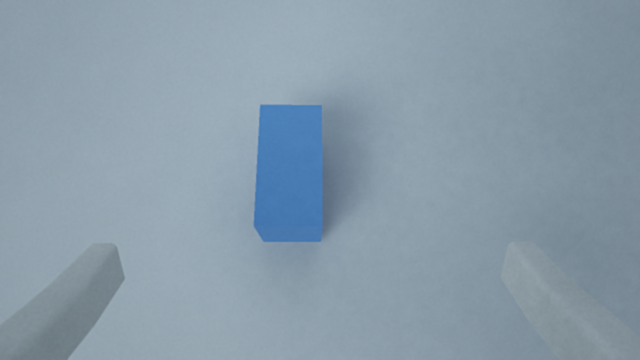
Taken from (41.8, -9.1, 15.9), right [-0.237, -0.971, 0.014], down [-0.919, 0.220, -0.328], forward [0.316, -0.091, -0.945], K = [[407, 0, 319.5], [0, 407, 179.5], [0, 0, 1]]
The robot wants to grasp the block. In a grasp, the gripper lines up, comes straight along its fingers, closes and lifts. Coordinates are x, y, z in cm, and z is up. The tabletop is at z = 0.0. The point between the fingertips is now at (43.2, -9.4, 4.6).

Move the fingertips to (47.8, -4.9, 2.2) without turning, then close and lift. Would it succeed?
No

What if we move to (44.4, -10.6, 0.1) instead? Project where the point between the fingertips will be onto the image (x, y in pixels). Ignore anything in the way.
(335, 243)

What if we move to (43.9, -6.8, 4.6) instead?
(213, 263)

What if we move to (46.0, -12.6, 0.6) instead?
(375, 190)
